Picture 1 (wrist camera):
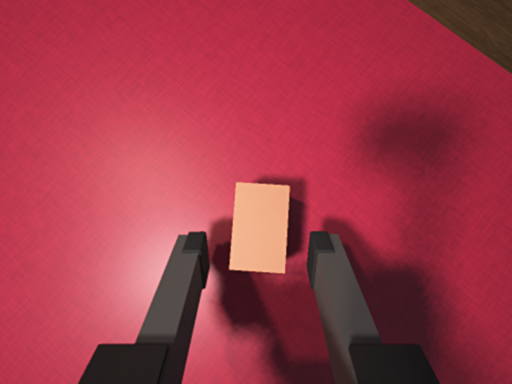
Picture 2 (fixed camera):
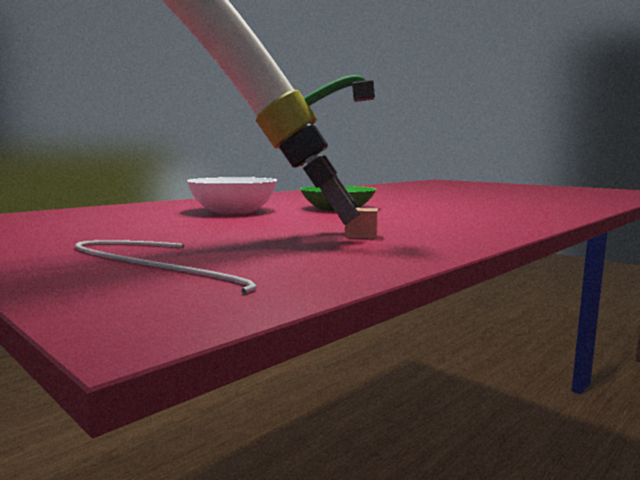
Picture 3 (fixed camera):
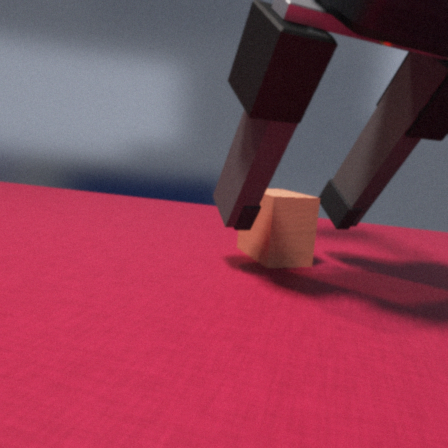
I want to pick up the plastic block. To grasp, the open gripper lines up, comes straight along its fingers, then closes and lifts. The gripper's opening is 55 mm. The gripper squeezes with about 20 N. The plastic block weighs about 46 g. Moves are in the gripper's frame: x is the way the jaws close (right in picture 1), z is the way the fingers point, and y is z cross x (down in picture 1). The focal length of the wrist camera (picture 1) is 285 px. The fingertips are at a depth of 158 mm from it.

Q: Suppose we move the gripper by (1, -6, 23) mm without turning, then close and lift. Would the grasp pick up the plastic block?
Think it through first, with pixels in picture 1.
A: Open fingertips: (215, 218) and (304, 218)
Their height above the table: 14 mm
Way in: clear.
The fingers overlap it by 37 mm from their tips.
Width at the pads: 30 mm
Once gripped, the pads press on it head-on.
Weight: about 46 g
Center of mass: (259, 226)
The pads can hold that.
Answer: Yes.
